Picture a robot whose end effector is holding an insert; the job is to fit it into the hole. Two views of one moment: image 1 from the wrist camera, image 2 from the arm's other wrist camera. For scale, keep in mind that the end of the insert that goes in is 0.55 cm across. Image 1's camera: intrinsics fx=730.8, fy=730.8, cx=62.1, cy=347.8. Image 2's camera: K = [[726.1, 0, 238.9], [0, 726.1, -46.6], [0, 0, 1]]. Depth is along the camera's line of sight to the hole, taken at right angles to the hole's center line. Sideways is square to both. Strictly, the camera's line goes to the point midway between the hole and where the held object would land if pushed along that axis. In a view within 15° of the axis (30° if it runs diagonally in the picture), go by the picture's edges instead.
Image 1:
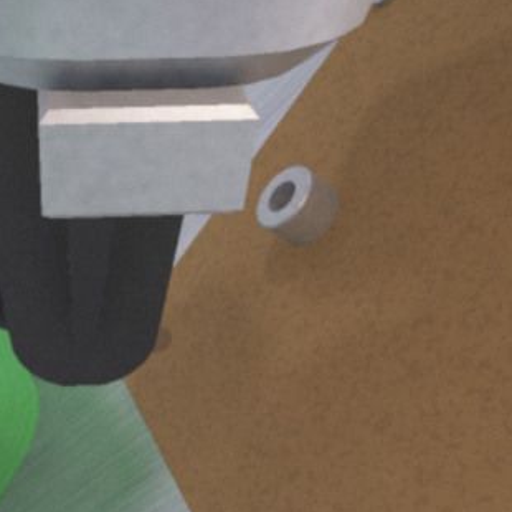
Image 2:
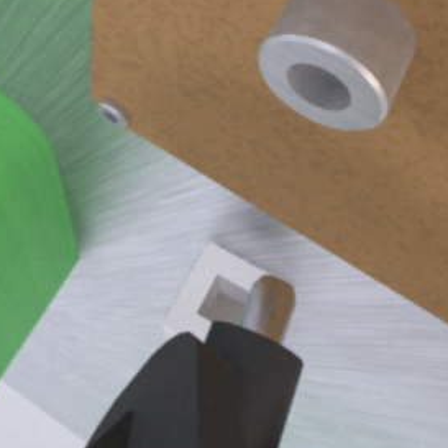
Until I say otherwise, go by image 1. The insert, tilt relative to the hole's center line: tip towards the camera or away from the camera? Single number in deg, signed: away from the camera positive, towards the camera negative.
+6
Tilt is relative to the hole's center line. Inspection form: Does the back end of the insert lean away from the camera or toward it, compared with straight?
The back end leans 6° toward the camera.
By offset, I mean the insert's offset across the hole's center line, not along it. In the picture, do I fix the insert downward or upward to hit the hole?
Fix it upward in the picture.
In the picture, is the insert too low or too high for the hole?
It's too low in the picture.
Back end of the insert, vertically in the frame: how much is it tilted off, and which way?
3°, down
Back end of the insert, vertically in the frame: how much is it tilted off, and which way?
3°, down
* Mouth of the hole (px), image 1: x=281, y=196
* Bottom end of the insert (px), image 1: x=163, y=341
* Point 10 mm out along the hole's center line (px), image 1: x=242, y=169
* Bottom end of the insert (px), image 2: x=278, y=283
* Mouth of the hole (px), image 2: x=318, y=87
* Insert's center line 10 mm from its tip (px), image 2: x=246, y=373
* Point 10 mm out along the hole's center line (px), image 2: x=268, y=181
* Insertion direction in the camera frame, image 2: [0.47, -0.65, 0.59]
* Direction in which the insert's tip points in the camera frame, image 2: [0.37, -0.72, 0.58]
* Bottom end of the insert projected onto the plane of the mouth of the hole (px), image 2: x=300, y=235
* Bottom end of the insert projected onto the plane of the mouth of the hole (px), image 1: x=189, y=353
